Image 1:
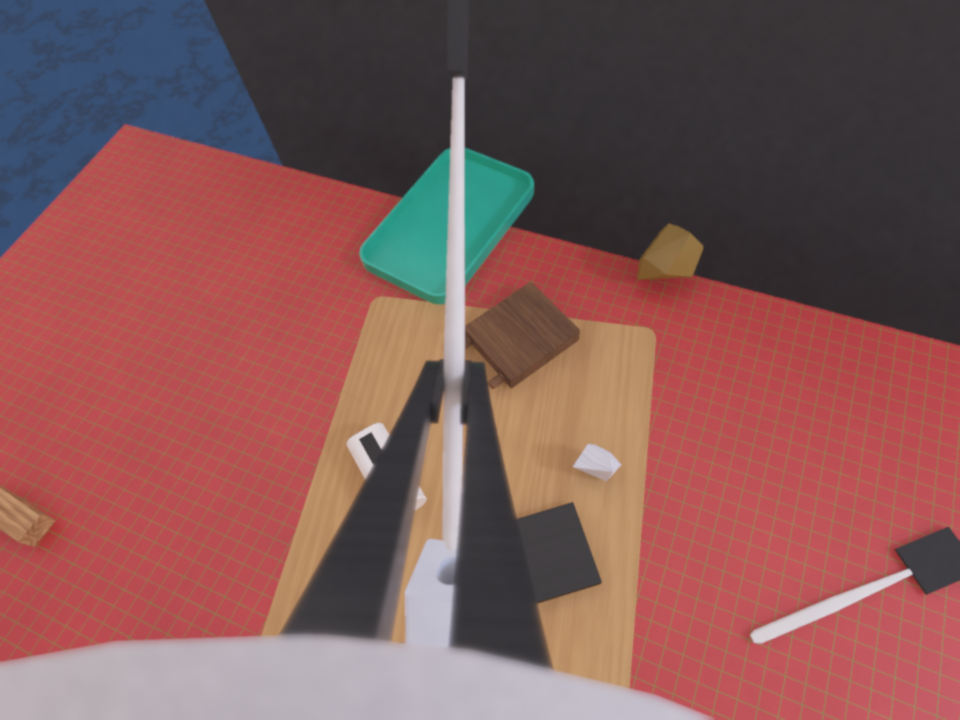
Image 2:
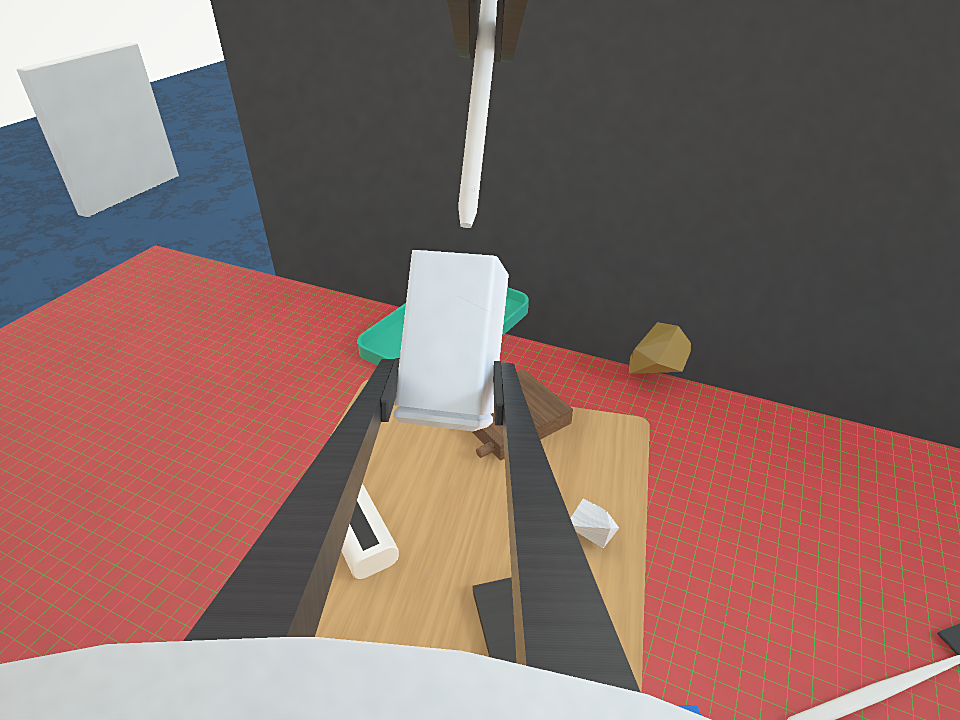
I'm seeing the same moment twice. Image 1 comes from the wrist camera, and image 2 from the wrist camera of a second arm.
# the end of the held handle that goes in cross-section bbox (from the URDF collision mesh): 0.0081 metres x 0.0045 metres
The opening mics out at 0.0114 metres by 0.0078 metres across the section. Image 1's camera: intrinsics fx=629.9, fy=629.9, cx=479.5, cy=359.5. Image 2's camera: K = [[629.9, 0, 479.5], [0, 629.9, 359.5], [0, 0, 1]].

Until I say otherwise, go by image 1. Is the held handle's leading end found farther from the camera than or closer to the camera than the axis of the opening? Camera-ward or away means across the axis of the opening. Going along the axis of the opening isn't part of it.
closer

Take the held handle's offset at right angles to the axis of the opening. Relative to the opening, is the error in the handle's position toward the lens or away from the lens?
Toward the lens

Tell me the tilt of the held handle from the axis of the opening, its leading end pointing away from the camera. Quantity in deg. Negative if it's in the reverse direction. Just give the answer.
0

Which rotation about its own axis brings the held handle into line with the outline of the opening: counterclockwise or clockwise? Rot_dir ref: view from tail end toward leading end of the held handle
clockwise

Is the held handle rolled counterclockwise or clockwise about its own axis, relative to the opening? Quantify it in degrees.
counterclockwise, 10°
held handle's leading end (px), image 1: x=451, y=544
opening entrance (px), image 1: x=452, y=570
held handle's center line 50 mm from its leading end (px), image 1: x=454, y=368
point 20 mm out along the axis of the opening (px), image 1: x=453, y=507
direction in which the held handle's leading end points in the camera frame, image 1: [-0.03, 0.93, 0.37]
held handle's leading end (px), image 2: x=465, y=225
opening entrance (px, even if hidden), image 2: x=463, y=263
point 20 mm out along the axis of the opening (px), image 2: x=471, y=183
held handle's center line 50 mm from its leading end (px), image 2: x=487, y=27
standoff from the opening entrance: 9.3 mm
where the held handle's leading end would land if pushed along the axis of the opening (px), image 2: x=461, y=262
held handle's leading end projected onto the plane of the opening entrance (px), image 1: x=451, y=572
